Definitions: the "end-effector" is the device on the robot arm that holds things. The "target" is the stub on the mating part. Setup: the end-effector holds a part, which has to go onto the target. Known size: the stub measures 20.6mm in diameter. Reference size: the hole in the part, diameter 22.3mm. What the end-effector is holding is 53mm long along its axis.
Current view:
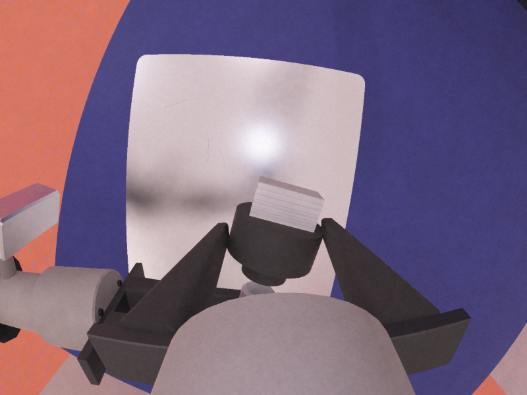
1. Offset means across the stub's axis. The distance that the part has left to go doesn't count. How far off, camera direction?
1.9 mm too far from the camera.
